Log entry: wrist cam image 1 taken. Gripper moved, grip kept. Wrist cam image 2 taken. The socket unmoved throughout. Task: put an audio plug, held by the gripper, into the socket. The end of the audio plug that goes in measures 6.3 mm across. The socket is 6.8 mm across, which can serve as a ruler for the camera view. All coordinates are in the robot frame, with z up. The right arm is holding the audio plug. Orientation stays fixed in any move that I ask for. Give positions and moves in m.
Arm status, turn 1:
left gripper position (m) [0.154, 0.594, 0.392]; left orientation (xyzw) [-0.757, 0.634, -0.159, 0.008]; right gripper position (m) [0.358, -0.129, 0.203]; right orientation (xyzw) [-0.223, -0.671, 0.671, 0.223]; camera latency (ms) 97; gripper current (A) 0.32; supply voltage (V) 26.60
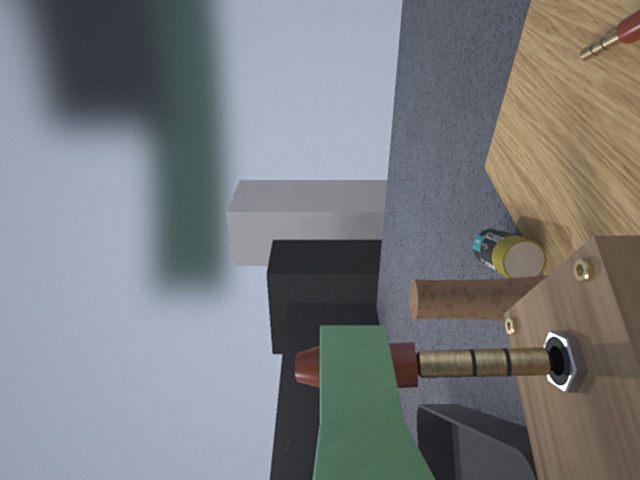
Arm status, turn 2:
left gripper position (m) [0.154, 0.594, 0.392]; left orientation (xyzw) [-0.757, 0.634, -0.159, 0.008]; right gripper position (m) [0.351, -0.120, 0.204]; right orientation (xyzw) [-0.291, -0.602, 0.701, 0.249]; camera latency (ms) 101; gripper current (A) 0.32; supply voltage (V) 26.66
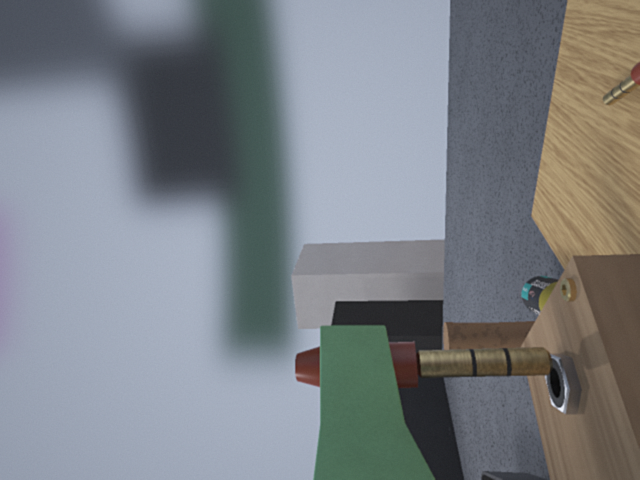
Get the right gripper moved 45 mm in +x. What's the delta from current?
[0.045, 0.000, 0.000]
